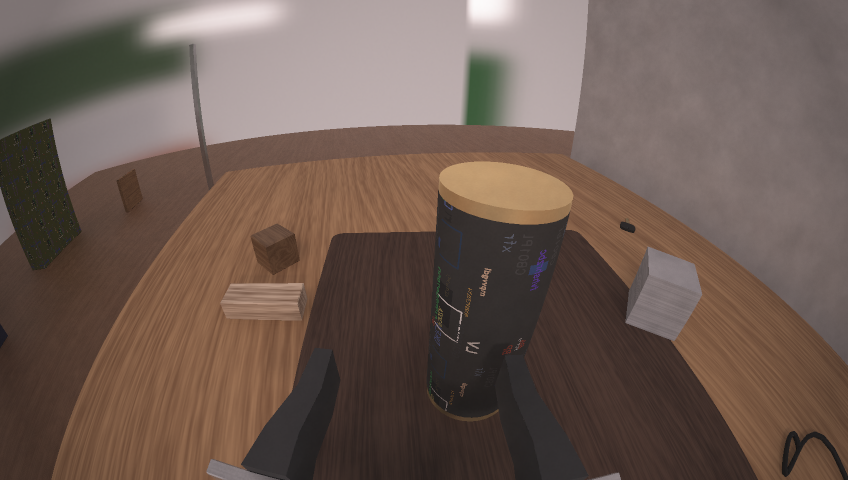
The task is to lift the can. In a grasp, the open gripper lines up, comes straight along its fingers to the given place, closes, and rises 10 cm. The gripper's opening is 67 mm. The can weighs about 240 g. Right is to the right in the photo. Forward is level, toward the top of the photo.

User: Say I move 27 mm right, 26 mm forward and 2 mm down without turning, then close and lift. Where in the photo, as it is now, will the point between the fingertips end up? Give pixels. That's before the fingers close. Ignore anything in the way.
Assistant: (476, 328)

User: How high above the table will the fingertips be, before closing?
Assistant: 65 mm

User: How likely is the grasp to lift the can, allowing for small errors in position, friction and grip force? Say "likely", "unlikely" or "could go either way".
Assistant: could go either way
